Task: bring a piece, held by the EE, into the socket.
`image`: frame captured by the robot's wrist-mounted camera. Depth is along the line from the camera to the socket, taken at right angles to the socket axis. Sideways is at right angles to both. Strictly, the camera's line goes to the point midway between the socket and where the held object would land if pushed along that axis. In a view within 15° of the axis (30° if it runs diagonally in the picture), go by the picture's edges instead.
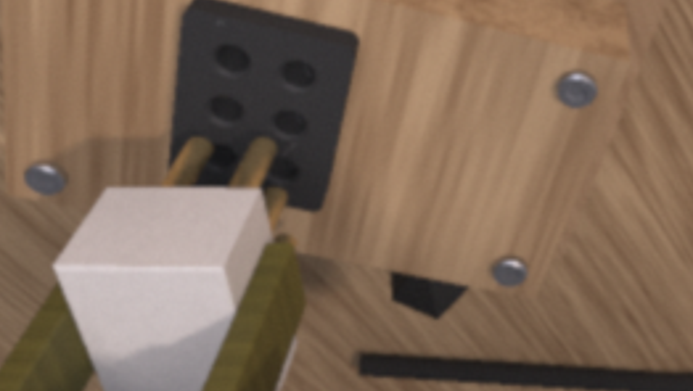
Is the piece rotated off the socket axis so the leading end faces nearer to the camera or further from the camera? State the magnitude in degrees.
0 degrees
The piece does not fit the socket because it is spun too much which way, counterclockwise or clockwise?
counterclockwise
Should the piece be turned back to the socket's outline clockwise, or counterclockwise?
clockwise
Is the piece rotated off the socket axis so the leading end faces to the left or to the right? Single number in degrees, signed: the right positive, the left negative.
2
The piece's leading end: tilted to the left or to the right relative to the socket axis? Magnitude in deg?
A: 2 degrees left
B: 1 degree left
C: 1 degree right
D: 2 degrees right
D
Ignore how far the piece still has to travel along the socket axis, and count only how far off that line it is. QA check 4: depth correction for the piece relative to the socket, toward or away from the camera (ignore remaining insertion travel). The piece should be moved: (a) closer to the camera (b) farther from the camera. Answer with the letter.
a
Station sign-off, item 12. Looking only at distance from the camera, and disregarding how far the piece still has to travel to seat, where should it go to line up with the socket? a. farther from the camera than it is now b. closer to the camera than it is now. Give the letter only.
b
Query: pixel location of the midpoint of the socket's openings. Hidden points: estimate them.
(257, 118)
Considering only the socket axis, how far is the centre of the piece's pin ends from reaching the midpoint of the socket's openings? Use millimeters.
3.6 mm
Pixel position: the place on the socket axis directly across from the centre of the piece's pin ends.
(248, 136)
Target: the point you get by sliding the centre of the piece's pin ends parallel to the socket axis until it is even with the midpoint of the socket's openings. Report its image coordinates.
(252, 177)
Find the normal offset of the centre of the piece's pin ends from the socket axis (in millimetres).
10.1 mm
